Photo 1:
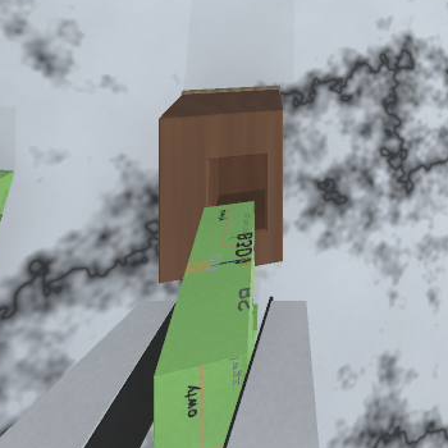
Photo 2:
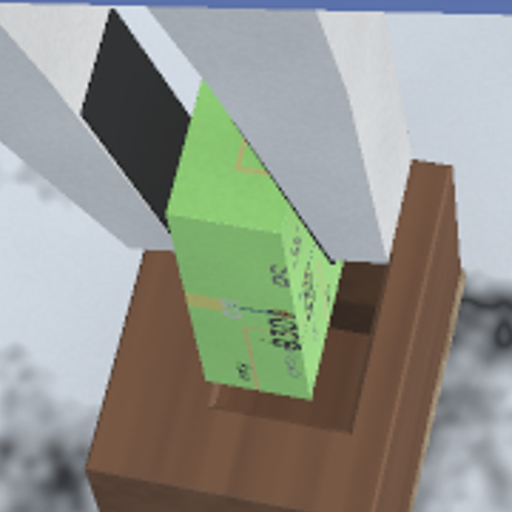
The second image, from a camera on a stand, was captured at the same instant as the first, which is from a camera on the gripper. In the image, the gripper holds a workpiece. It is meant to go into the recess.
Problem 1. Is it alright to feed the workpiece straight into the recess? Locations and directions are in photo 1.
No. Shift the workpiece 5.2 mm toward the viewer. Then slide it straight in.
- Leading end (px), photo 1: (229, 240)
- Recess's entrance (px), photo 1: (237, 196)
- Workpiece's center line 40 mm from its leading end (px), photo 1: (209, 383)
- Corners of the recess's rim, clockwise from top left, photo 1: (208, 161), (265, 155), (265, 229), (208, 238)
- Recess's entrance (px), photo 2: (301, 328)
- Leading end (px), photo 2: (276, 315)
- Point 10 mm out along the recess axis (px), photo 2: (296, 296)
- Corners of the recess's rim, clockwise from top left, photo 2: (258, 231), (387, 254), (347, 428), (214, 403)
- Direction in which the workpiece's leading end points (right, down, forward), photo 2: [0.10, 0.52, 0.85]
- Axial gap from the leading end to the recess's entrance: 14.7 mm
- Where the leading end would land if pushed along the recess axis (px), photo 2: (285, 362)
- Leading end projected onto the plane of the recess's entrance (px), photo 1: (233, 212)
